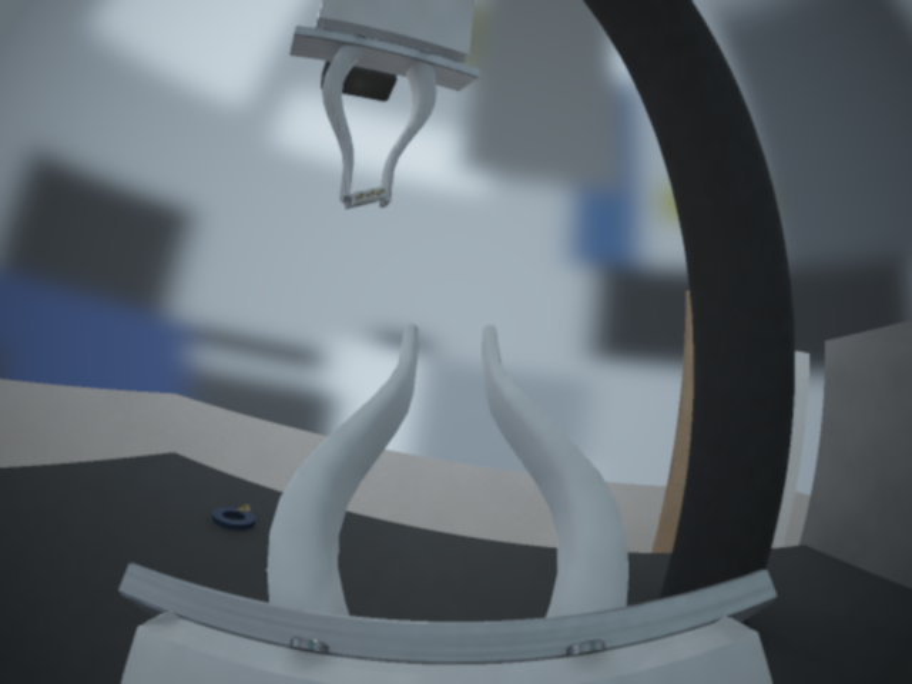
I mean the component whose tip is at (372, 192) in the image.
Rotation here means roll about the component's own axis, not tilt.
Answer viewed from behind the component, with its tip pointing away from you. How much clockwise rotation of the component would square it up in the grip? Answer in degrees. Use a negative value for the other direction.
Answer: -20

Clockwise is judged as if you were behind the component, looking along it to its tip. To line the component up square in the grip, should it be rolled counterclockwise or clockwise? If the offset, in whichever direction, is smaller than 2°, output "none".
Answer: Counterclockwise

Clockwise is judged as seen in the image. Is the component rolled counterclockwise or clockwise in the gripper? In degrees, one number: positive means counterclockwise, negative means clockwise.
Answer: 20

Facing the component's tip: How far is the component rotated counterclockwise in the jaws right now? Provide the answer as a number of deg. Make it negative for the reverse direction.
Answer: 20
